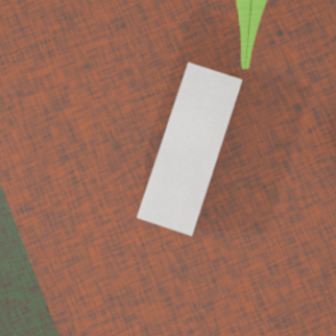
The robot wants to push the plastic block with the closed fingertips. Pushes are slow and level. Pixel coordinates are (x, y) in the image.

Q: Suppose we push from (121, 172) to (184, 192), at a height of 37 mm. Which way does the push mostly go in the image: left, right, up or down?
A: right

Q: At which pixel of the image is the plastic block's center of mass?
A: (189, 150)

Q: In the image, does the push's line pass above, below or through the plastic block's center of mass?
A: Below it

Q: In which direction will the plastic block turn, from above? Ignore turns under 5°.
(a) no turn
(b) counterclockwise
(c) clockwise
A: b
